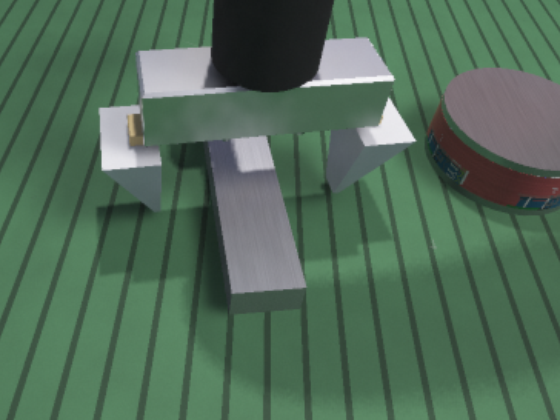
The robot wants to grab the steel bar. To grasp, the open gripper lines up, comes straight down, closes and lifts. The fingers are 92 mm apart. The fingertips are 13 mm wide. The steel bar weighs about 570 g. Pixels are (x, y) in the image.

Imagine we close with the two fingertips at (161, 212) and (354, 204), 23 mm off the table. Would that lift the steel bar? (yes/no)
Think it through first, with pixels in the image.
Way in: clear.
Between the pads: nothing. They close 5 mm short of it.
Answer: no
